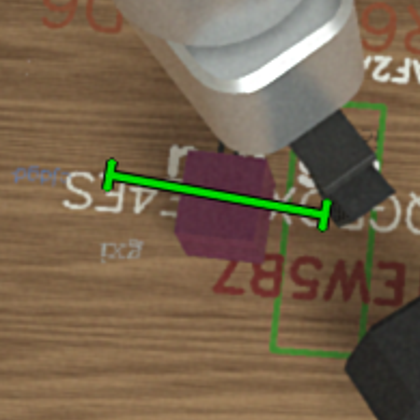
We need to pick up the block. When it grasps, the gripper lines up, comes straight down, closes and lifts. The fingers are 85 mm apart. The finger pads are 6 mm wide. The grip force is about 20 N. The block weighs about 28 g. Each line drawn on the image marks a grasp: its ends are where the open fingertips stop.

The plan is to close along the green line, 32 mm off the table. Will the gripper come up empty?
Yes.
